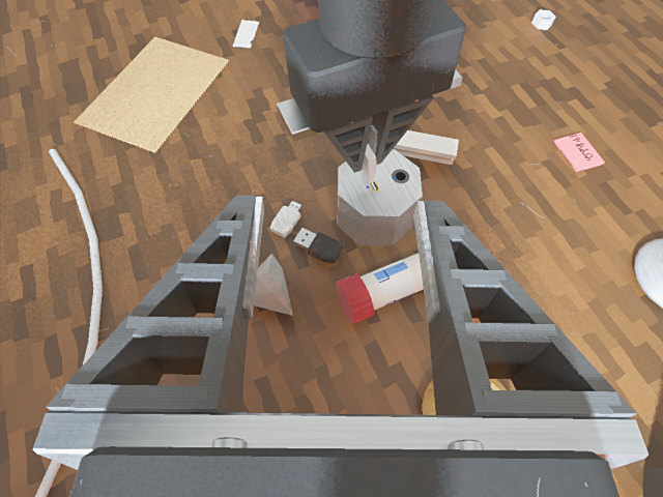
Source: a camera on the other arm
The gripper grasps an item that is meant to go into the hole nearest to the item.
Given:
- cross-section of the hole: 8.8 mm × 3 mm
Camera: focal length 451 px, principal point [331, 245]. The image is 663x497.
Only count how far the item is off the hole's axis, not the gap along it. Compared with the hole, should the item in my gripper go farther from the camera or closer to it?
It should go farther from the camera.
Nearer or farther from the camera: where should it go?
farther
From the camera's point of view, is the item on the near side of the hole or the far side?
The near side.
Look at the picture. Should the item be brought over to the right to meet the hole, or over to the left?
right
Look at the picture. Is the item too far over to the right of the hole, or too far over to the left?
left
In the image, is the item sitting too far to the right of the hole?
No
